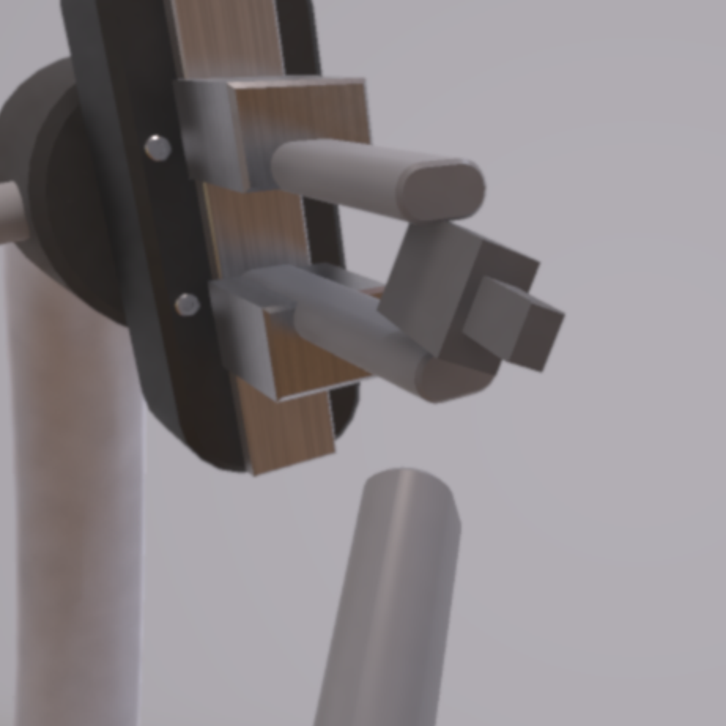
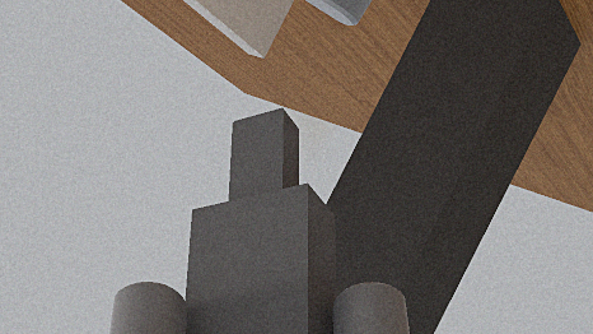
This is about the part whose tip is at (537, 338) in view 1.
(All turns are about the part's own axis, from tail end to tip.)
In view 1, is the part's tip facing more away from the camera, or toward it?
toward
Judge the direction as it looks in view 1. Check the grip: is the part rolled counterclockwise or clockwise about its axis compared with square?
clockwise
